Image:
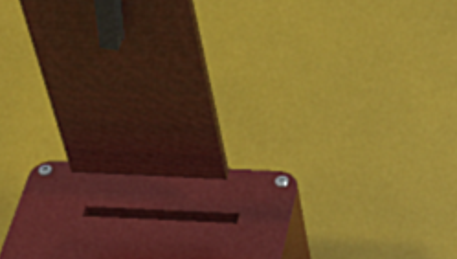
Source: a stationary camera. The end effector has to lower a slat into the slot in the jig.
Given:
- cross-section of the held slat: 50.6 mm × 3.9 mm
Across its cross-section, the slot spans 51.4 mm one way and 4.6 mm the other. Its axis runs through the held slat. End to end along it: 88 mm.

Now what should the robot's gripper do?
It's lined up and straight, so slide it straight in.
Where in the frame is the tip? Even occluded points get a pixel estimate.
[150, 172]
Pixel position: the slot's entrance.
[160, 214]
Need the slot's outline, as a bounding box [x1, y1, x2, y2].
[82, 205, 239, 223]
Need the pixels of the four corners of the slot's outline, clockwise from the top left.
[85, 205], [239, 213], [236, 223], [82, 215]
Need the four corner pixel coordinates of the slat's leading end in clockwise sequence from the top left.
[74, 164], [229, 171], [227, 180], [71, 172]
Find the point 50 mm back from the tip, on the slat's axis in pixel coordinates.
[120, 55]
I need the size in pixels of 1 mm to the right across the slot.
3.1
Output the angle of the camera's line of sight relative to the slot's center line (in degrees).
44 degrees
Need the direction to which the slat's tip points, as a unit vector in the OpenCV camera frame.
[0.00, 0.66, 0.75]
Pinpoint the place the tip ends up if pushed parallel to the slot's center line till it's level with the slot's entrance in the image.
[161, 214]
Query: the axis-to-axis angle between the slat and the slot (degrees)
0 degrees
